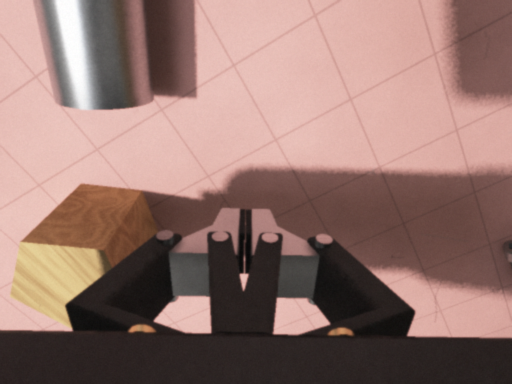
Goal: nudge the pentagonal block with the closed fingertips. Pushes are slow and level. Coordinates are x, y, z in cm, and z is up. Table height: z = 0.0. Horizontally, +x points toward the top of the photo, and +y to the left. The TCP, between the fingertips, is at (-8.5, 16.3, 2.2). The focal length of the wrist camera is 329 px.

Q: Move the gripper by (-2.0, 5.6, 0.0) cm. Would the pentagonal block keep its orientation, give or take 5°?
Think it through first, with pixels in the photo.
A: The push goes from (245, 228) to (96, 274).
In the photo, it goes mostly left.
The center of mass is at (95, 249). Projected to the push's height, it's at (92, 253).
The push's line passes below the center of mass.
Pushing left, below the center of mass, turns it clockwise.
Answer: No
